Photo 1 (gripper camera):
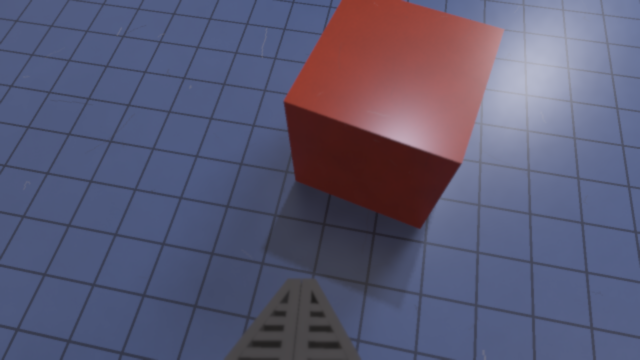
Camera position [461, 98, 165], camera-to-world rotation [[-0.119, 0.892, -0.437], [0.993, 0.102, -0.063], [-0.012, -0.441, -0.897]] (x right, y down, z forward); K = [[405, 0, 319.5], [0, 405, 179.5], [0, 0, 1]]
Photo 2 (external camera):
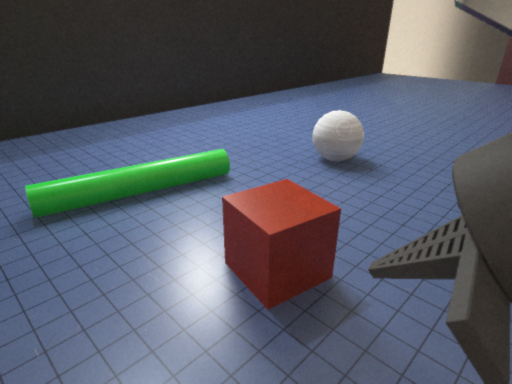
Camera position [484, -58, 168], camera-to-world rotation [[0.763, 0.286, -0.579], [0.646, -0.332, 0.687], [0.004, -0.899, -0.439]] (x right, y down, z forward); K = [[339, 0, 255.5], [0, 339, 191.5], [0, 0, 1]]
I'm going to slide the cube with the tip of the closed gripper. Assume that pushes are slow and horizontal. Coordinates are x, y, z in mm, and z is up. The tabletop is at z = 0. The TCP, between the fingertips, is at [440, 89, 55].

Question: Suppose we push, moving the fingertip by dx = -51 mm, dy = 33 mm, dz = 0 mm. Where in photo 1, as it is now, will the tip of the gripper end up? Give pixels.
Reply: [425, 138]

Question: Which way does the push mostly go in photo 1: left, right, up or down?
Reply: up

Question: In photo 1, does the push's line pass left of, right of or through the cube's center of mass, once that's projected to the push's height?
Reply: Right of it

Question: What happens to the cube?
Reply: It slides, and turns counterclockwise by about 10° (seen from above).

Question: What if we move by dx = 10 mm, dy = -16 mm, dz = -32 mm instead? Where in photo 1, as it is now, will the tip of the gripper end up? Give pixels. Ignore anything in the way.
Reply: [255, 331]

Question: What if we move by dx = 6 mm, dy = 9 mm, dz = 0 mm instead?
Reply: [333, 313]
